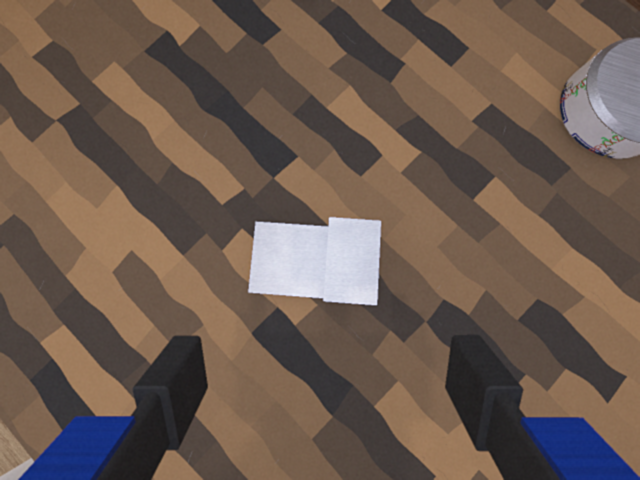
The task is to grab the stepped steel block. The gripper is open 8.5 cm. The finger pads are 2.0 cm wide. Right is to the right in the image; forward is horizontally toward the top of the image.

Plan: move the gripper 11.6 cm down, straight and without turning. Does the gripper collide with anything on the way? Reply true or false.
false
